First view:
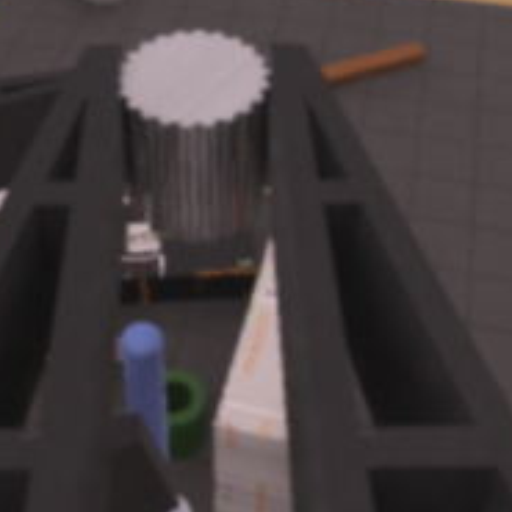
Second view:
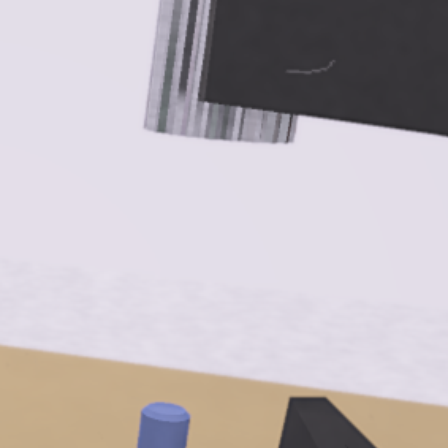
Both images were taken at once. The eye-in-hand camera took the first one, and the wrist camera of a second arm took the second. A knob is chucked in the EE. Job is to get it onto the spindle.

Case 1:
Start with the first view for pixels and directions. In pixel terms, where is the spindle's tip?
(142, 336)
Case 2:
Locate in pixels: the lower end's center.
(196, 191)
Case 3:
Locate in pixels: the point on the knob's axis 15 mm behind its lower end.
(194, 105)
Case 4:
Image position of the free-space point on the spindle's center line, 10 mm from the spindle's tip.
(139, 293)
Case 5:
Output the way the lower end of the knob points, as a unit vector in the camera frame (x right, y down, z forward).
[0.03, 0.81, 0.59]
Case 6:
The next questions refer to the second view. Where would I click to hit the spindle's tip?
(166, 408)
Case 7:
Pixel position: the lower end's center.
(217, 135)
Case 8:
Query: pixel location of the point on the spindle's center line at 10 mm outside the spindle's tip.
(176, 334)
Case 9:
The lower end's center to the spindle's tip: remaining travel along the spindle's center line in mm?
34 mm
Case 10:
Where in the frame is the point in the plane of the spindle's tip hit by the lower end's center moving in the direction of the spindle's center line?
(183, 389)
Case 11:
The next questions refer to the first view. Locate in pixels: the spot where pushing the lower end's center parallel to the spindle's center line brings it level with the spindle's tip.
(199, 353)
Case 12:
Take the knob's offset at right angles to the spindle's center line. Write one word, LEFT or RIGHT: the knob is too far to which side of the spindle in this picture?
RIGHT
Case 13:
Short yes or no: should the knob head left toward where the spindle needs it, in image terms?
Yes
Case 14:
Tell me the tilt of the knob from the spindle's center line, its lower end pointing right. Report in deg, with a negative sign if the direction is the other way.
+1
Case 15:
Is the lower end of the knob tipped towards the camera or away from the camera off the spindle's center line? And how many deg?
Away, 1°
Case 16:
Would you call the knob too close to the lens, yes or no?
Yes
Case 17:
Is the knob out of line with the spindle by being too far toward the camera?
Yes
